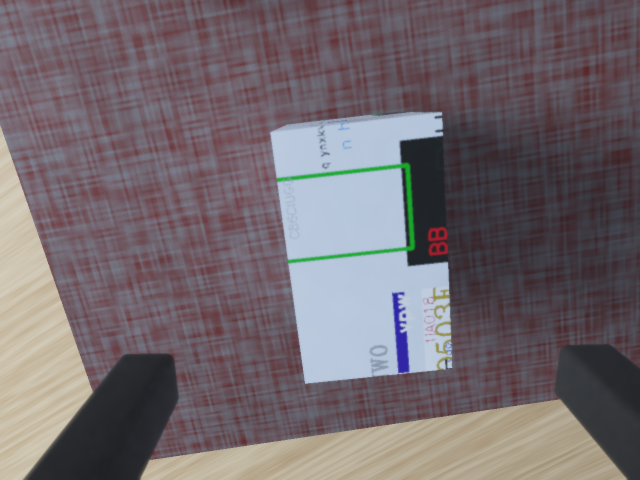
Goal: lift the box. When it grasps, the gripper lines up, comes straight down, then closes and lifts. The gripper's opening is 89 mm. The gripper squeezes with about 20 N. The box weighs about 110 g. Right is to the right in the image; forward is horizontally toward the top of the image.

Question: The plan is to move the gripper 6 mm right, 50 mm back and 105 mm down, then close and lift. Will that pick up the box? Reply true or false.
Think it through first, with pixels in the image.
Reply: Open fingertips: (261, 348) and (445, 344)
Their height above the table: 40 mm
Way in: clear.
Between the pads: nothing. They close 3 mm to the side of it.
Answer: false
